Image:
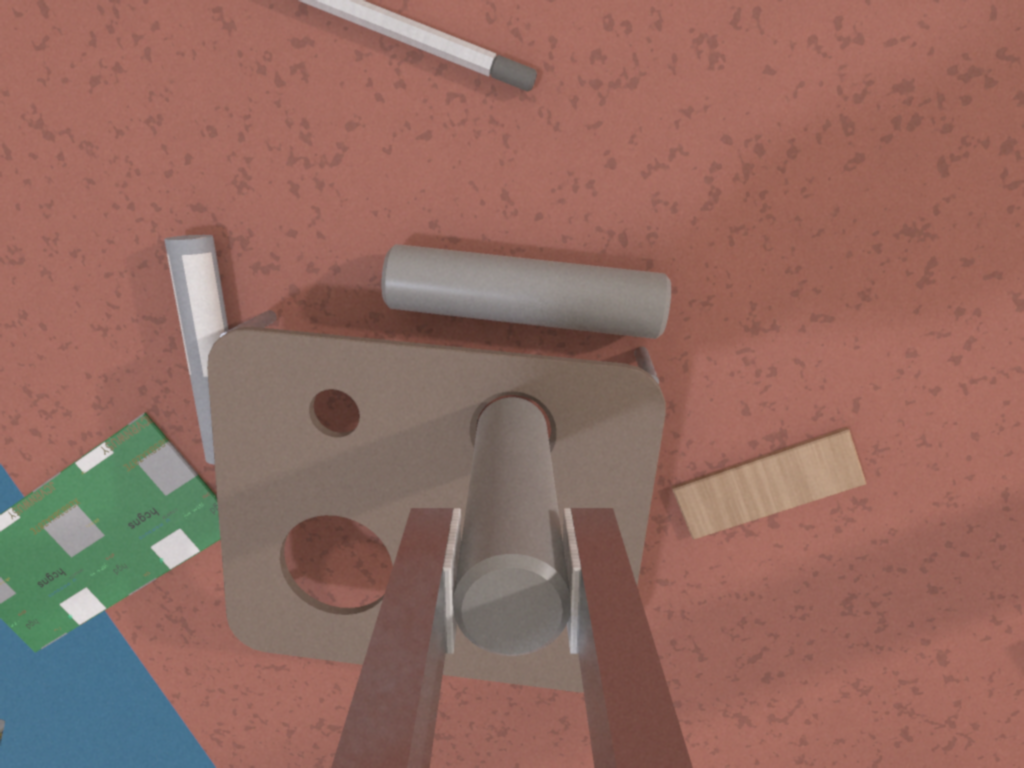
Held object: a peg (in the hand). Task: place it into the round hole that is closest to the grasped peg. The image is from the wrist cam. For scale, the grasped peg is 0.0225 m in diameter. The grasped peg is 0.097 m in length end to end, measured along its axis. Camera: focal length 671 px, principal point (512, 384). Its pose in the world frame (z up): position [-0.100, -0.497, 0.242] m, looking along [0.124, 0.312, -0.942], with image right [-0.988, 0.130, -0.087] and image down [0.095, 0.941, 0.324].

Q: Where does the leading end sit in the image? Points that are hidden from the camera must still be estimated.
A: (511, 428)

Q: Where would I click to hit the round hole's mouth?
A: (512, 432)

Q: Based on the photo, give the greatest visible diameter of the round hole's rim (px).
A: 75

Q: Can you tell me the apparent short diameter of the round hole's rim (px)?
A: 69

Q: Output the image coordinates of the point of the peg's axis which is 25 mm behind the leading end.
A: (511, 459)

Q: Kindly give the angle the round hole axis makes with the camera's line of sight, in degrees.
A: 24

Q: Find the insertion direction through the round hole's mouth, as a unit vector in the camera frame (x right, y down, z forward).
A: [0.09, -0.32, 0.94]

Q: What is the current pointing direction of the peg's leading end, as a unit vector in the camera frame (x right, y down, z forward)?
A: [0.00, -0.29, 0.96]

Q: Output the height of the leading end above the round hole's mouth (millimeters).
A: 2.8

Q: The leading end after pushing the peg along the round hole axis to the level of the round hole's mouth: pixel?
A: (512, 425)

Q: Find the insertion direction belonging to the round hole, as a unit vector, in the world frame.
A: [0.00, 0.00, -1.00]

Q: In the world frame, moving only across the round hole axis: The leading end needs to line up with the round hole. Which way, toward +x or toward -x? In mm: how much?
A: 0.3 mm +x

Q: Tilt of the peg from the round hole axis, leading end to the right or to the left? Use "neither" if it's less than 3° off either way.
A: Left

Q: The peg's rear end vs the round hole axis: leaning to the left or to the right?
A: Right

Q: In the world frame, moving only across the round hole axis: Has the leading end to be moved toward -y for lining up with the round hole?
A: No

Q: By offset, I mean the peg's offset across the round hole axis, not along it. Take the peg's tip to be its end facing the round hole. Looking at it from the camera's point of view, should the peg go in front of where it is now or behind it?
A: behind

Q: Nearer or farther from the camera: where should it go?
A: farther

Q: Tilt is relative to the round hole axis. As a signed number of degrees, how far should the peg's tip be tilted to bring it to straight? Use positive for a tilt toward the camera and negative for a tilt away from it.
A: +3°

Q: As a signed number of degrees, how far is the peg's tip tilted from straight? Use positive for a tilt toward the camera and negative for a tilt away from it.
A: -3°

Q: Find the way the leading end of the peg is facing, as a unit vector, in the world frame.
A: [0.09, 0.02, -1.00]
